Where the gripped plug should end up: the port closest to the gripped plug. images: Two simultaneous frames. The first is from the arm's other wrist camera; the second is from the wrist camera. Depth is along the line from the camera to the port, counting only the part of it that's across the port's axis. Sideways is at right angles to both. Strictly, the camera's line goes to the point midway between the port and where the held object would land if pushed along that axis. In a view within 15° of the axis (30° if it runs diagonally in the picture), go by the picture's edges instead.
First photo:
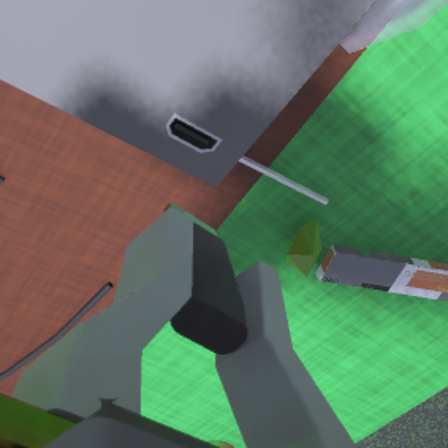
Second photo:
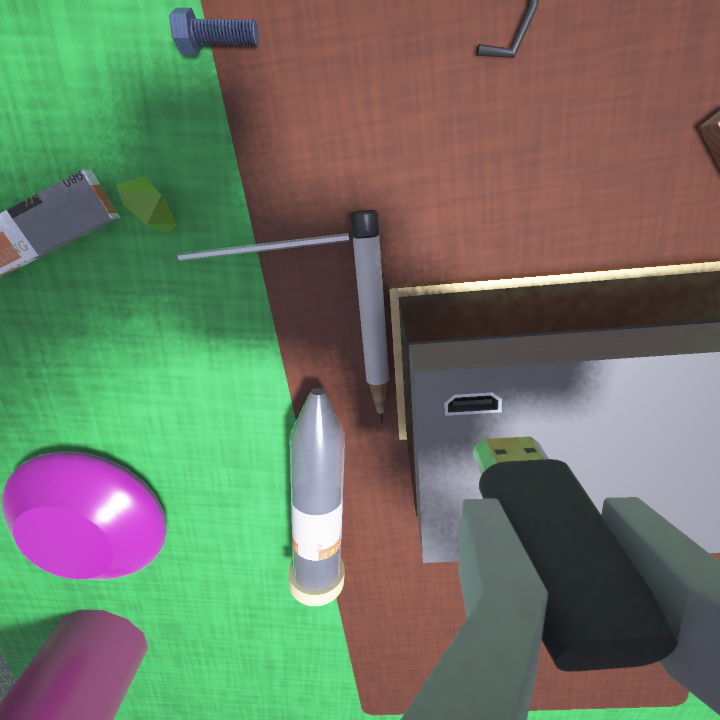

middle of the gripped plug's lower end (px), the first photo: (187, 222)
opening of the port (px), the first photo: (192, 135)
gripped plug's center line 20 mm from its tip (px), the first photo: (197, 269)
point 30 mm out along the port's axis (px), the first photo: (205, 203)
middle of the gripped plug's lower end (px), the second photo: (505, 444)
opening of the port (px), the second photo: (473, 403)
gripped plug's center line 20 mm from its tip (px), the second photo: (548, 525)
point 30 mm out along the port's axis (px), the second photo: (502, 471)
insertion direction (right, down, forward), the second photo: [0.04, -0.40, 0.92]
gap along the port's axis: 29.9 mm
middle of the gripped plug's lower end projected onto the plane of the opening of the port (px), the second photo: (474, 382)
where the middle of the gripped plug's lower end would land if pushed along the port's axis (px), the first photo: (176, 153)
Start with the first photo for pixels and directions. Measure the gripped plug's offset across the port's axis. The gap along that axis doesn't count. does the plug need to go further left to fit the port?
no
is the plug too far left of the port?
yes
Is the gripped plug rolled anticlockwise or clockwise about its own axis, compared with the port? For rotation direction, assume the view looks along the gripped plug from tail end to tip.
clockwise
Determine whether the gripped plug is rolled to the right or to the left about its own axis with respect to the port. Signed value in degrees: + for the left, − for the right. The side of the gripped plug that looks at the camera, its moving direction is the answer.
-4.6
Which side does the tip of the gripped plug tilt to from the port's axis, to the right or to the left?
left
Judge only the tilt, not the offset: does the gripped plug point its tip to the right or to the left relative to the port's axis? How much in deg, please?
2.1° left
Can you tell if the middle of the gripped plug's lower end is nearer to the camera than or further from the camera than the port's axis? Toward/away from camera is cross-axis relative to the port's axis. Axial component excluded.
further
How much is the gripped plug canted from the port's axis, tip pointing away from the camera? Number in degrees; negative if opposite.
+9.4
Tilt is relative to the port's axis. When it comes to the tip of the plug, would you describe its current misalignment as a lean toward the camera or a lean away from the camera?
Away
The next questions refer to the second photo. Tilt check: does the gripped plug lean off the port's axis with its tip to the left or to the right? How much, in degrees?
1.4° left
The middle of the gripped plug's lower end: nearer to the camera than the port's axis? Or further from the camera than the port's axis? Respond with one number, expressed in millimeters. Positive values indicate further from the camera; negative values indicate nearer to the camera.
-6.4
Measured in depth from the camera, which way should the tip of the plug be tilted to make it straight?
Away from the camera
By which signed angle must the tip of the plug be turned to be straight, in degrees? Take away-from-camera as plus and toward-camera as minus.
+9.5°
